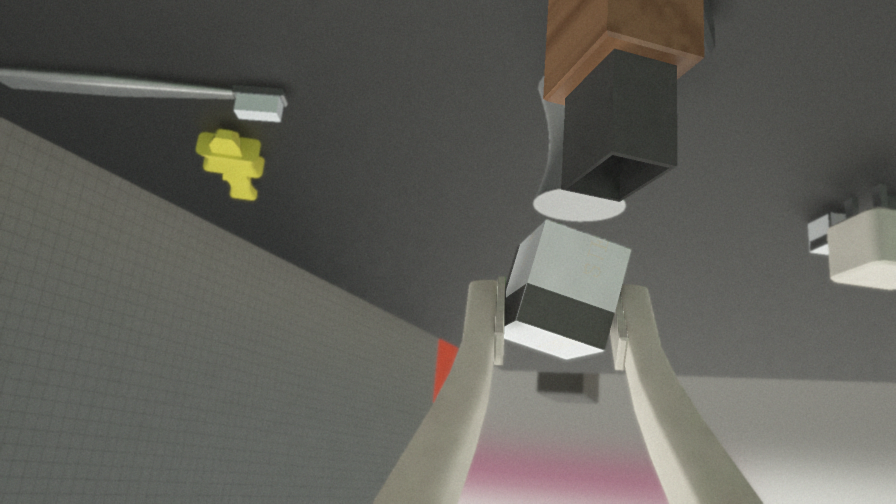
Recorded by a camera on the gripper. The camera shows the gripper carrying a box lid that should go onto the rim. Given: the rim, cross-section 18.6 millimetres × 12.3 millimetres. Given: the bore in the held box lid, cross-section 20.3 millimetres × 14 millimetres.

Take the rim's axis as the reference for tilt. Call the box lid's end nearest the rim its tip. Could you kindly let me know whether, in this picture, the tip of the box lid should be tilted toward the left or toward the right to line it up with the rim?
The tip should be tilted toward the left.
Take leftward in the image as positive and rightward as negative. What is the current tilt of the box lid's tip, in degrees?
-13°
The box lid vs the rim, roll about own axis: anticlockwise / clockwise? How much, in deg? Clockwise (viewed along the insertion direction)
9° anticlockwise
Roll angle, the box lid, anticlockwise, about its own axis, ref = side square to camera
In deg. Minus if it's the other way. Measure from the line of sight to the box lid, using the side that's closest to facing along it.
-13
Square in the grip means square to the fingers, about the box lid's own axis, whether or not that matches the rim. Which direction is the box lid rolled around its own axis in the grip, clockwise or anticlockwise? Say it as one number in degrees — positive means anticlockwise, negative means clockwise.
-13
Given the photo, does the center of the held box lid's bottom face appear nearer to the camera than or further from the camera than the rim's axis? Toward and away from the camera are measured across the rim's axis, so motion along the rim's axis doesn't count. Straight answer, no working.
further
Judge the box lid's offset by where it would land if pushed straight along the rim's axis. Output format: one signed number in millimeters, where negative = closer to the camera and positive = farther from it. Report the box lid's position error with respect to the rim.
14.3
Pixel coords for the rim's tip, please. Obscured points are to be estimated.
[616, 178]
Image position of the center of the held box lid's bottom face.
[570, 246]
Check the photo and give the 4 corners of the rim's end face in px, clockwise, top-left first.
[561, 189], [611, 151], [677, 166], [619, 202]
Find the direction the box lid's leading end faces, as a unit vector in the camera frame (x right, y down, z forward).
[0.30, -0.92, 0.24]
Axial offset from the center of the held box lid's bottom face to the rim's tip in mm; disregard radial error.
8.2 mm
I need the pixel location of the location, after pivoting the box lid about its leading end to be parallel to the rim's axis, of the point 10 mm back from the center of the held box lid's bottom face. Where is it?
[568, 297]
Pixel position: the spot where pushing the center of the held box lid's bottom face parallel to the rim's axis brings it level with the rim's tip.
[571, 207]
